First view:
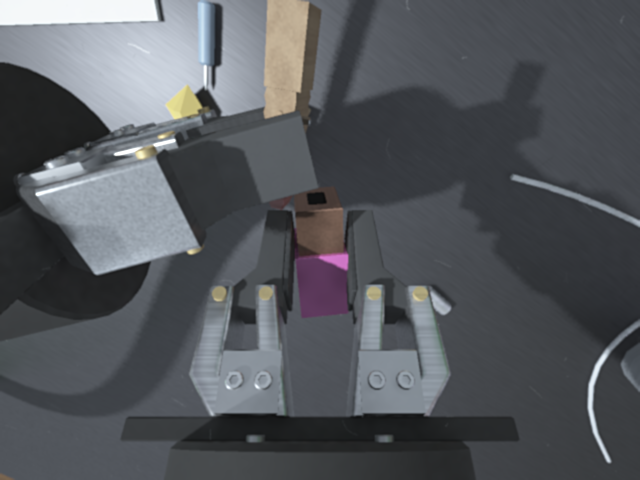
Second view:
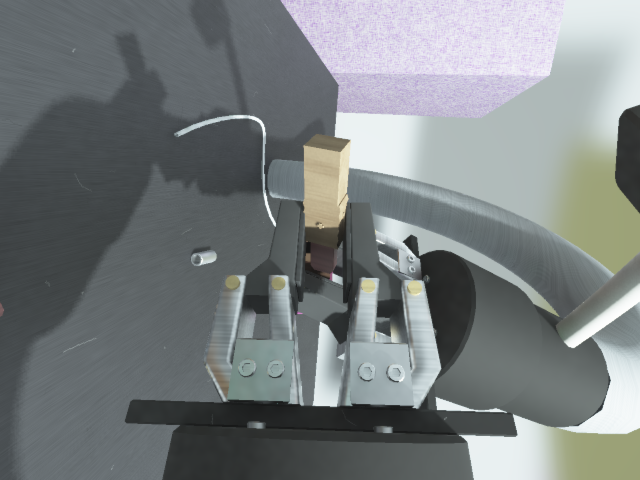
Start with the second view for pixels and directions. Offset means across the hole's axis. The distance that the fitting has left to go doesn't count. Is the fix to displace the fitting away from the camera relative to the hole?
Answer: Yes

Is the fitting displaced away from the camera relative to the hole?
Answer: No

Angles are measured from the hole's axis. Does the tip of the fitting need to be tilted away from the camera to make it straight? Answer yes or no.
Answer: yes

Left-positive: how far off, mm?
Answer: -7 mm

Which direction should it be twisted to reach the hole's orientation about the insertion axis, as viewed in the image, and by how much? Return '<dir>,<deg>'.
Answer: counterclockwise,20.2

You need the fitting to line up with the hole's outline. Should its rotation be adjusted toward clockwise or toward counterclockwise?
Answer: It should be adjusted toward counterclockwise.

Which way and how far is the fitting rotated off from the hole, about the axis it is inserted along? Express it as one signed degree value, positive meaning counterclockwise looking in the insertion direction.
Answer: -20.2°

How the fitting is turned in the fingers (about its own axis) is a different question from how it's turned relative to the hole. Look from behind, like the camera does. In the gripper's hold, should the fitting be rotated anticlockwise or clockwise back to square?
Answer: It should be rotated anticlockwise by 20.1 degrees.

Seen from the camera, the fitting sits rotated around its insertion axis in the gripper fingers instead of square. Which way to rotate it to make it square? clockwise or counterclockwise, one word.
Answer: counterclockwise
